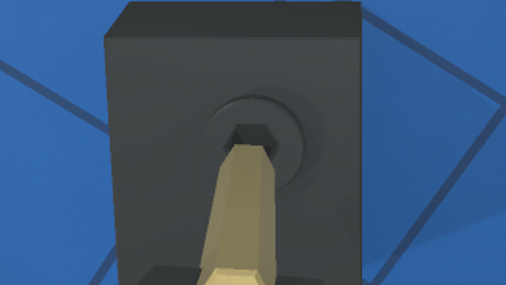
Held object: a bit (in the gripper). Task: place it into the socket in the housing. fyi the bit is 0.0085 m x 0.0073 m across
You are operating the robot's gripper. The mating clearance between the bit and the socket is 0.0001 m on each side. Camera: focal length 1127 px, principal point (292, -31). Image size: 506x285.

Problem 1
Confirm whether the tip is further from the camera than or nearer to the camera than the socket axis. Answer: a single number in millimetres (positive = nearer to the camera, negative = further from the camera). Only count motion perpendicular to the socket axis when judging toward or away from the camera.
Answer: 1

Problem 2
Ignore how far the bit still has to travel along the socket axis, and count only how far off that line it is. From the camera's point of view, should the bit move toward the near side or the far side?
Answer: Toward the far side.

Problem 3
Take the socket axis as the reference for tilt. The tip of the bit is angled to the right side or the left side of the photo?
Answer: It is angled to the left side.

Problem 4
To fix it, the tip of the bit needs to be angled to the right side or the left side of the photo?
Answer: It needs to be angled to the right side.

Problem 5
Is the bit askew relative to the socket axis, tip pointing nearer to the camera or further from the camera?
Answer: further

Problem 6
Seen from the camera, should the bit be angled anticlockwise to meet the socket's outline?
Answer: Yes

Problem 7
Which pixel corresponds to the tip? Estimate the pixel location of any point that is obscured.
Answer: (247, 167)

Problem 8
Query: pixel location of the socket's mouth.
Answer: (253, 148)

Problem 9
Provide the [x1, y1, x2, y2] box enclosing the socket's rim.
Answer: [228, 127, 278, 170]

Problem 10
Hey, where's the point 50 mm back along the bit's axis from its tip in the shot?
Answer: (237, 268)

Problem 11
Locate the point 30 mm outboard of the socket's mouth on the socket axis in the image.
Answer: (233, 234)

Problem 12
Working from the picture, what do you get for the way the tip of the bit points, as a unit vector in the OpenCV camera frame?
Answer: [-0.02, -0.05, 1.00]

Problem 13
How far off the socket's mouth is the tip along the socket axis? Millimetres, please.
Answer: 10 mm

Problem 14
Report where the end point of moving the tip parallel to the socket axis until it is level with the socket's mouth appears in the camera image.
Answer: (253, 142)
